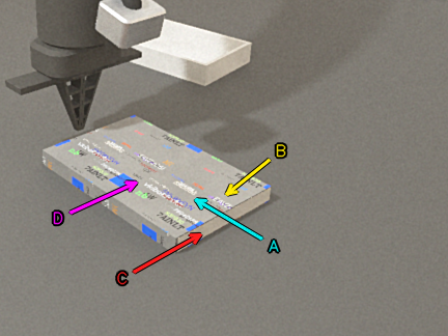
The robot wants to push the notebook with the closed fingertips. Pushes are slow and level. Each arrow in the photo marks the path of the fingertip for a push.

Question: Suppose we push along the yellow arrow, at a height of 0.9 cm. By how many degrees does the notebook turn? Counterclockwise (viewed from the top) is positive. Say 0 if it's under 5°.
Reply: -15
